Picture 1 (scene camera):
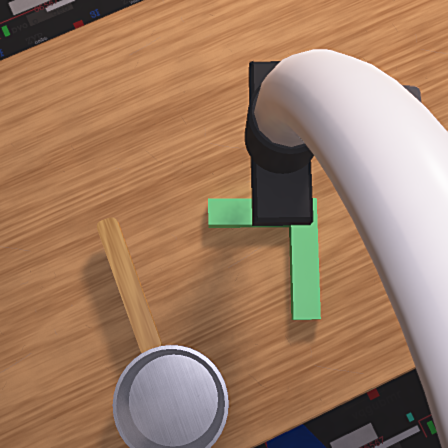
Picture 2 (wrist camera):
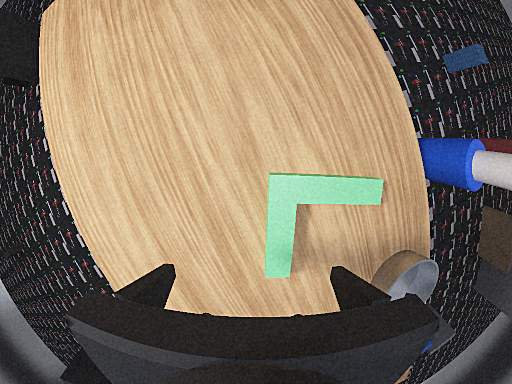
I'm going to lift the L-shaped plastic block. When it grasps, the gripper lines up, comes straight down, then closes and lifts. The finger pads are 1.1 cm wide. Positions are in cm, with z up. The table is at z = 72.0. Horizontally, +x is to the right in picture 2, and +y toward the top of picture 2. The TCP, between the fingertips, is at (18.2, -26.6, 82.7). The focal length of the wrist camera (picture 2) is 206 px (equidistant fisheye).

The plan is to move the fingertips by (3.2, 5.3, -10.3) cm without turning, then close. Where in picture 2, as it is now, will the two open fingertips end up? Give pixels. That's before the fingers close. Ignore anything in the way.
(233, 173) and (330, 175)

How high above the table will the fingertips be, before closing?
0.3 cm

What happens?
A finger hits the L-shaped plastic block on the way in.
